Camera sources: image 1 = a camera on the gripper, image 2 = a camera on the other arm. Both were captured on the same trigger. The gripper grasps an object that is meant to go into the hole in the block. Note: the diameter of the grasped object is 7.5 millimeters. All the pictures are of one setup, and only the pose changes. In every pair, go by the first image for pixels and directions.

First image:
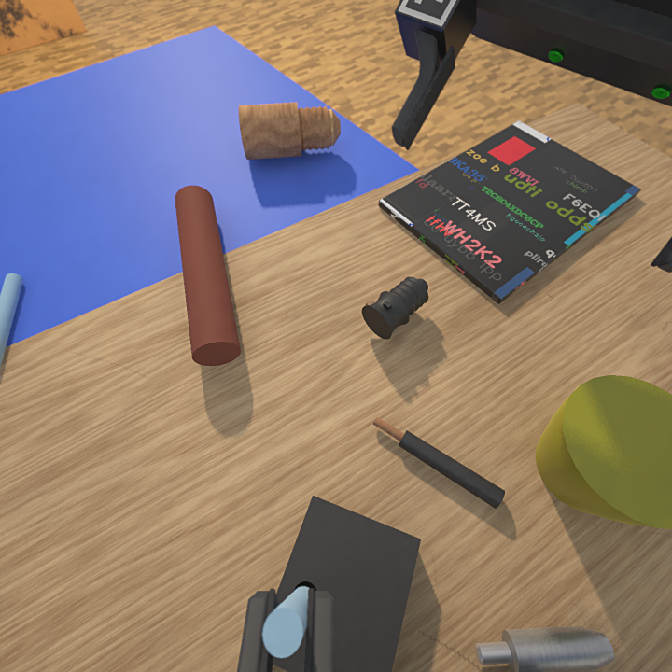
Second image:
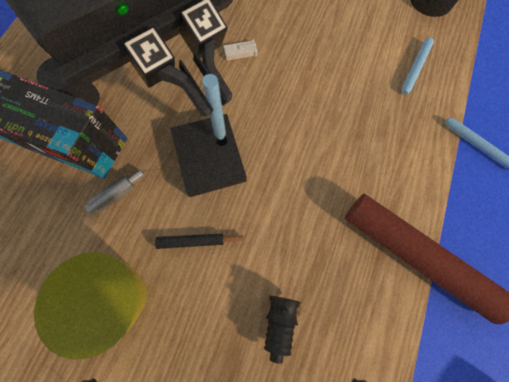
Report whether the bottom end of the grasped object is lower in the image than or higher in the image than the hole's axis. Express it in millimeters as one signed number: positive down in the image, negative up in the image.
0.2
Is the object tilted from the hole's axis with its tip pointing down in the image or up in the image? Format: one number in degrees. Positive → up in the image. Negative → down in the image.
0
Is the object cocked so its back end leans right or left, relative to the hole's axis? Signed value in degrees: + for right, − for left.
0
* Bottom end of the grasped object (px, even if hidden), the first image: (303, 599)
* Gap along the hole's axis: 5.9 mm

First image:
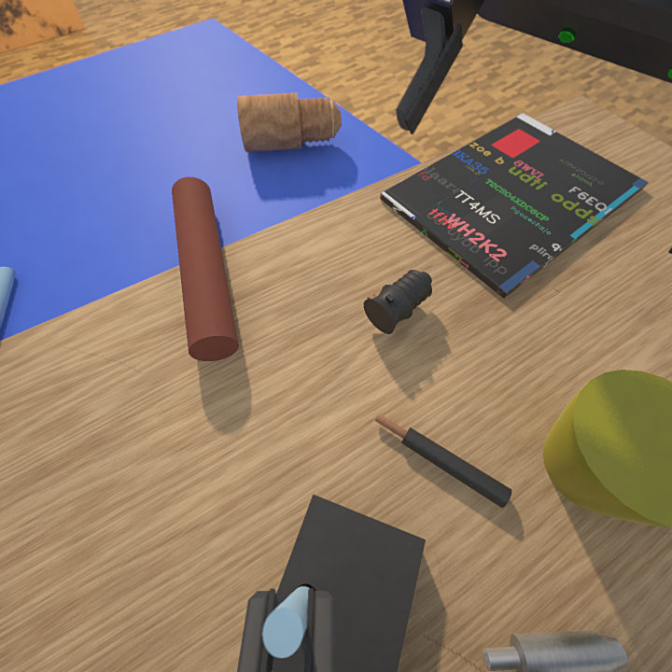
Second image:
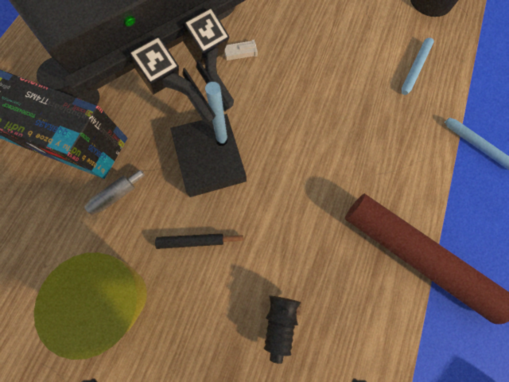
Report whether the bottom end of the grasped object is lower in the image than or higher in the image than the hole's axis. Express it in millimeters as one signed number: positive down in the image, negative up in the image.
-0.1
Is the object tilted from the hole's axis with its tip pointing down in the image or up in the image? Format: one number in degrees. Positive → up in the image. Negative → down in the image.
0
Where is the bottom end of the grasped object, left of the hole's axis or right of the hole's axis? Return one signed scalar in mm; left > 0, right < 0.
0.4
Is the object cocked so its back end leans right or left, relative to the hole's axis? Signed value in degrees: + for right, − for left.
0
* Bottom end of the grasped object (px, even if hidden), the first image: (303, 599)
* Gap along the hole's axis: 0.2 mm
